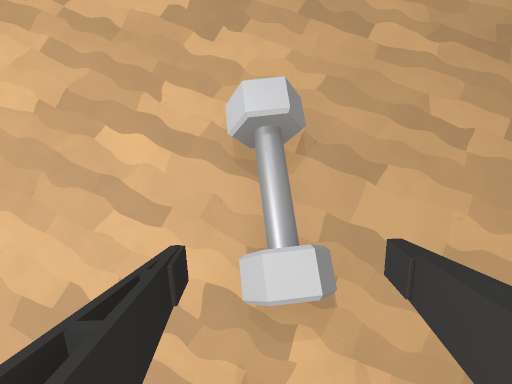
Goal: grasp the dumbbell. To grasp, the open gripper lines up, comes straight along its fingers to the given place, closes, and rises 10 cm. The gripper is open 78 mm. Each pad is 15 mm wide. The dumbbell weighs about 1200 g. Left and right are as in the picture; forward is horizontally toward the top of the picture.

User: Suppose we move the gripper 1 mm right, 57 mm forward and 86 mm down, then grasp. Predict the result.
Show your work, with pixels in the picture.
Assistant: Open fingertips: (223, 190) and (325, 187)
Their height above the table: 40 mm
Way in: clear.
The fingers overlap it by 6 mm from their tips.
They meet a corner or a slope.
That's too steep for friction to hold.
Answer: It slips out of the fingers as they lift.

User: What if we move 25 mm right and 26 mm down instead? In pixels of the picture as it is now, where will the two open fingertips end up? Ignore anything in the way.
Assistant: (252, 265) and (414, 260)

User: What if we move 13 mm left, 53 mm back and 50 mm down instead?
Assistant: (179, 373) and (330, 369)
